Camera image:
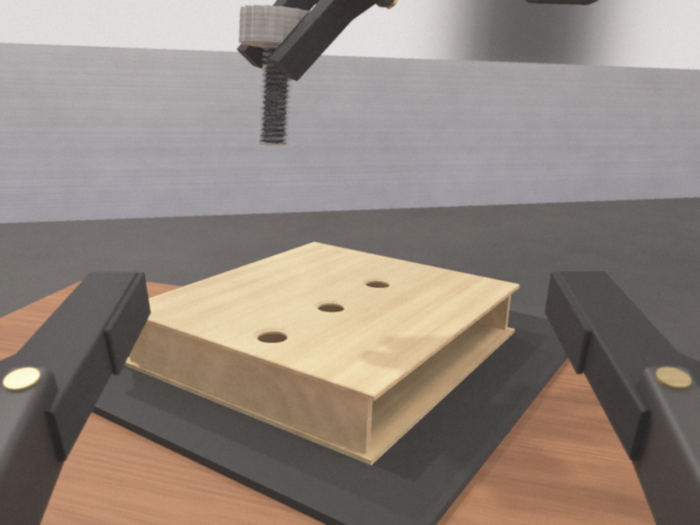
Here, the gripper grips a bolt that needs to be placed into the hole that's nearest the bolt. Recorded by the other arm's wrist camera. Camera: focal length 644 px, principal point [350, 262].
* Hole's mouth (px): [272, 335]
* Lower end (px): [273, 145]
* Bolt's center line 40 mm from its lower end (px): [279, 32]
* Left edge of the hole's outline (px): [257, 335]
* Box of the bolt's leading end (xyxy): [257, 143, 288, 146]
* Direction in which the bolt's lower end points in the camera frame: [-0.08, 0.97, 0.23]
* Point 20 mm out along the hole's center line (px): [272, 288]
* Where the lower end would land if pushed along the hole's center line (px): [273, 331]
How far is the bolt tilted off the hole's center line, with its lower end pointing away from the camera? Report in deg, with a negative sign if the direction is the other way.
-3
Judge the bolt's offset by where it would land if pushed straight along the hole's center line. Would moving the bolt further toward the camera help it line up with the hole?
Yes
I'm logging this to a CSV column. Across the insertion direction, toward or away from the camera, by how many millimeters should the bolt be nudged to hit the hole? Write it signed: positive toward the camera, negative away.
4
